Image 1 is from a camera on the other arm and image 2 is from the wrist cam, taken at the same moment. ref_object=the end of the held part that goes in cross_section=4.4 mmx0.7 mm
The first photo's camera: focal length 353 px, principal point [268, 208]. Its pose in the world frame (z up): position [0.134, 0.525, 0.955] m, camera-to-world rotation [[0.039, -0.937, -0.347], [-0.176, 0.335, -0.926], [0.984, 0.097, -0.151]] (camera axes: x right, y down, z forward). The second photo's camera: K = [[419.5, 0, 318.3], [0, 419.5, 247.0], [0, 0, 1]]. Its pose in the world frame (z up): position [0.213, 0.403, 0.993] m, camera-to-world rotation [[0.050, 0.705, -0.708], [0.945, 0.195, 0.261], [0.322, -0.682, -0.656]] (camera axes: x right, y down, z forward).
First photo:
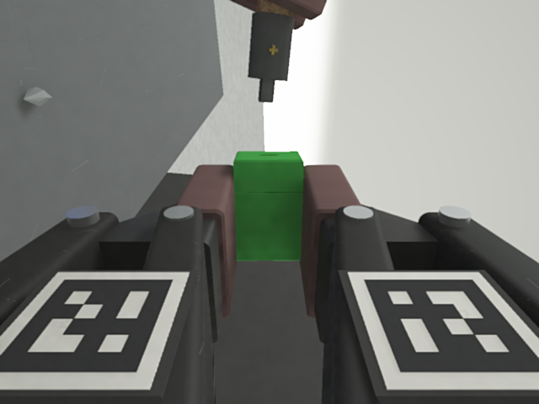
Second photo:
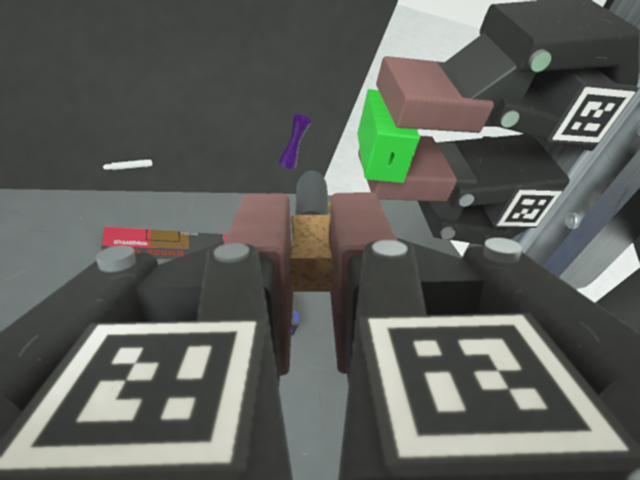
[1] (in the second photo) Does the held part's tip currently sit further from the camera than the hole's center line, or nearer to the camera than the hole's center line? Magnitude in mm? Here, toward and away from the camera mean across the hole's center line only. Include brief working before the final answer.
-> The second photo: tip at [312, 177], hole at [391, 159]
The first photo: tip at [265, 102], hole at [268, 155]
Let g be the gap along the axis, d the offset away from the second photo's camera, and s the offset to the right in the second photo
s ≈ -20.6 mm
In the second photo it looks -1.2 mm out along the axis: 0.6 g + 0.79 d + 0.12 s = -1.2
In the first photo it looks 14.3 mm out along the axis: 0.98 g - 0.06 d - 0.18 s = 14.3
Solving: g = 10.4 mm, d = -6.3 mm
Answer: Nearer, 6.3 mm
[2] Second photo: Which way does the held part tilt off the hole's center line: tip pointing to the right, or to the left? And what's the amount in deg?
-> 0°
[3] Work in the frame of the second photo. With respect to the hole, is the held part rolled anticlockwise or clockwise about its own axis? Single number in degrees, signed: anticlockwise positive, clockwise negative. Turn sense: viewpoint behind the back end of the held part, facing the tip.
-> 8
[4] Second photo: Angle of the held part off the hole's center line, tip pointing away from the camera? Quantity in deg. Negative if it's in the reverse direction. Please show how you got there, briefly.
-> Tip at [312, 177]
30 mm back along its center line: [311, 260]
If it were straight, that would be at [314, 270]
The difference has a component of 10.2 px nearer to the camera
At about 3.39 px/mm, that's 10.2 / 3.39 = 3.0 mm
Its back end leans asin(3.0 / 30) = 6° that way, so its tip points further from the camera
Answer: 6
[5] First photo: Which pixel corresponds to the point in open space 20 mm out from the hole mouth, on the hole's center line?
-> [268, 60]
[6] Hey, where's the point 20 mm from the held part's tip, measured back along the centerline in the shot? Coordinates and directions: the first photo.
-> [272, 22]
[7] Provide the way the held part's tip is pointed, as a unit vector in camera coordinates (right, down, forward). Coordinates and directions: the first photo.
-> [-0.09, 0.95, 0.29]
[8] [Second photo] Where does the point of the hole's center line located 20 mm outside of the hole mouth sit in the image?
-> [403, 209]
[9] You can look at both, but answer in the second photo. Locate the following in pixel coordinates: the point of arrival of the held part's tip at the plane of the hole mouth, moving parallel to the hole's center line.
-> [311, 152]
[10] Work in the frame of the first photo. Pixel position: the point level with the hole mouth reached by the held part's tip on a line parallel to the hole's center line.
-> [266, 140]
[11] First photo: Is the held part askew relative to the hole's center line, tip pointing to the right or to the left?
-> Left
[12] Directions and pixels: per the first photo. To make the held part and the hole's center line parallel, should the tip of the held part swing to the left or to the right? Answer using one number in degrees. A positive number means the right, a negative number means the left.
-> 5
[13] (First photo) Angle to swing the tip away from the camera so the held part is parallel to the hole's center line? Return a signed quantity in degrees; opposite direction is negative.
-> 2
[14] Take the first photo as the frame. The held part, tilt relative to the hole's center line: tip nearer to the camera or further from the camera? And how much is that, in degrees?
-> Nearer, 2°
